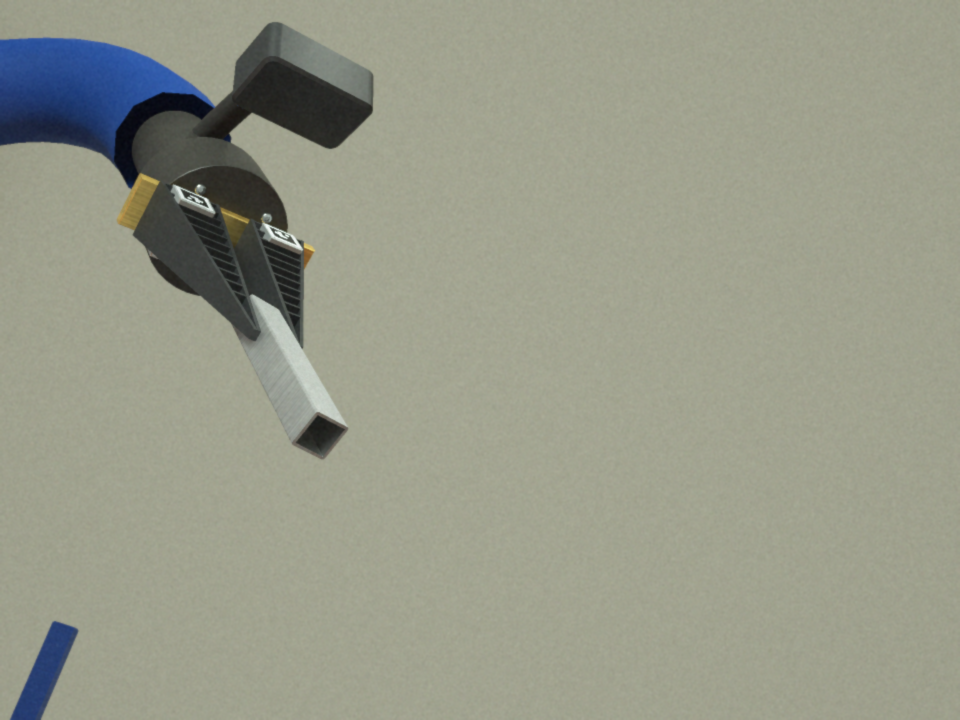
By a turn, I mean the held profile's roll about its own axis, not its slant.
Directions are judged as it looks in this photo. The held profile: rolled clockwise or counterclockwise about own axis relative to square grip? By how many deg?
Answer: Clockwise, 9 degrees
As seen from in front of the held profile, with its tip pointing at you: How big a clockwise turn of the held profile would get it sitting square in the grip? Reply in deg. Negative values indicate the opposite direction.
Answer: -9
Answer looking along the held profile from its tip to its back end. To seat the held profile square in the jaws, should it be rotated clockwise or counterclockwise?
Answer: Counterclockwise
